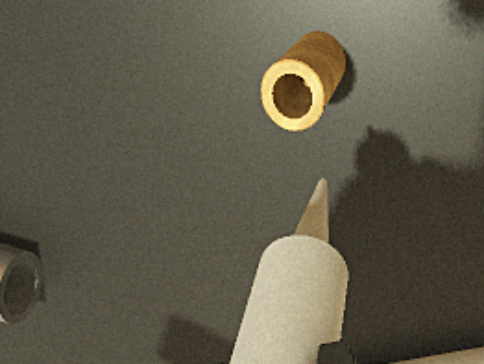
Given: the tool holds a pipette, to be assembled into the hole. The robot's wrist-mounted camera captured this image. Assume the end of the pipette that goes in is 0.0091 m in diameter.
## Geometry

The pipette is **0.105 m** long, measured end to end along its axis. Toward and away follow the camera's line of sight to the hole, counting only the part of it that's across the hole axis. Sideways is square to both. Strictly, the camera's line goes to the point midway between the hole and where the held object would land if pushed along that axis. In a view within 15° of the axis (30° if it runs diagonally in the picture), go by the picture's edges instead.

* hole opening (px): (292, 96)
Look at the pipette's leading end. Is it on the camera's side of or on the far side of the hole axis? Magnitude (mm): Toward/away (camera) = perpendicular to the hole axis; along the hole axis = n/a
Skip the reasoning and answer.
5 mm to the far side
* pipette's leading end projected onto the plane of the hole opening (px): (335, 151)
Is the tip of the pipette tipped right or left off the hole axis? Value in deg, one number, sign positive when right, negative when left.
-7
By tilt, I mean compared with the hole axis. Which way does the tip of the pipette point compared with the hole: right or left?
Left
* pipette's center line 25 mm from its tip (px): (308, 253)
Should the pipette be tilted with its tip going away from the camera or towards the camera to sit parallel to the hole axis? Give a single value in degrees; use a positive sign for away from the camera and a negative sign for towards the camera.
7
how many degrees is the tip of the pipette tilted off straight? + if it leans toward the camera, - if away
+7°
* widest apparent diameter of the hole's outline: 46 px
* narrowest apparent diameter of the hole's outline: 39 px
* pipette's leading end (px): (323, 182)
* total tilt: 10°
